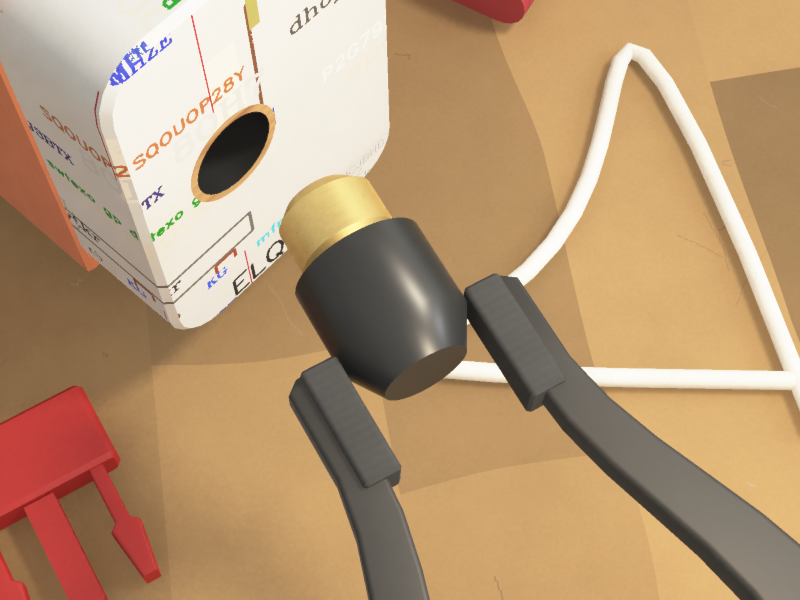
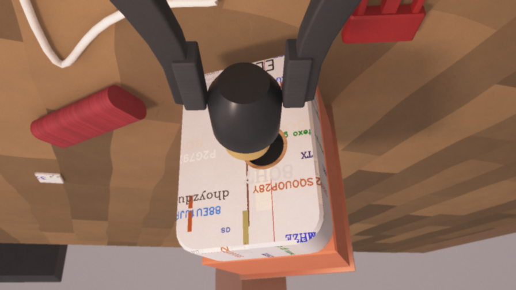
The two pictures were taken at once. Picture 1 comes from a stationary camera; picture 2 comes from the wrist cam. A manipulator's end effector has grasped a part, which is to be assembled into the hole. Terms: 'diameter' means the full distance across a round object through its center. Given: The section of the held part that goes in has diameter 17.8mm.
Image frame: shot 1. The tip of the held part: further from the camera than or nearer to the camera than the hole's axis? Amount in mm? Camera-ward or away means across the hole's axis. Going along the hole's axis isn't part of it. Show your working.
Shot 1: tip at (317, 198), hole at (233, 153)
Shot 2: tip at (247, 142), hole at (263, 146)
Let g be the gap along the axis, d the offset away from shot 1's camera, and s the offset downward in shot 1
s ≈ -3.0 mm
In shot 1 it looks 15.8 mm out along the axis: 0.89 g + 0.46 d = 15.8
In shot 2 it looks 5.1 mm out along the axis: 0.49 g + 0.86 d - 0.15 s = 5.1
Solving: g = 21.2 mm, d = -6.7 mm
Answer: 6.7 mm nearer
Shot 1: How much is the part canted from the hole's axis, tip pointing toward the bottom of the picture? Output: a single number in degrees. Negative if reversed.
-18
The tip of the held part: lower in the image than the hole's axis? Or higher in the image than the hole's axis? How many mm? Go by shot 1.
3.0 mm higher
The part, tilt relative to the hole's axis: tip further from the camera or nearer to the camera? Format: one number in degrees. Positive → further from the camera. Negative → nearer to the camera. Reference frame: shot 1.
4
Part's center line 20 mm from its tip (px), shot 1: (375, 290)
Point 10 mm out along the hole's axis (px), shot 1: (273, 185)
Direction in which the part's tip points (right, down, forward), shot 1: [-0.50, -0.79, 0.35]
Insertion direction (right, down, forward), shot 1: [-0.74, -0.59, 0.31]
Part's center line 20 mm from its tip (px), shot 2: (245, 113)
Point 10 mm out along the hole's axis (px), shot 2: (256, 137)
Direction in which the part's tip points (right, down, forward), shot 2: [0.00, 0.48, 0.88]
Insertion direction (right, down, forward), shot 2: [0.31, 0.39, 0.86]
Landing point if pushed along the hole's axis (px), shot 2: (263, 162)
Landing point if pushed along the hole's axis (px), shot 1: (230, 129)
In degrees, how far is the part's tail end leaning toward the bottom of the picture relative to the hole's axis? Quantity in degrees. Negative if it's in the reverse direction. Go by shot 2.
-4
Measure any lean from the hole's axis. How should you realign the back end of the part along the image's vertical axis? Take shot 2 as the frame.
Tilt it down
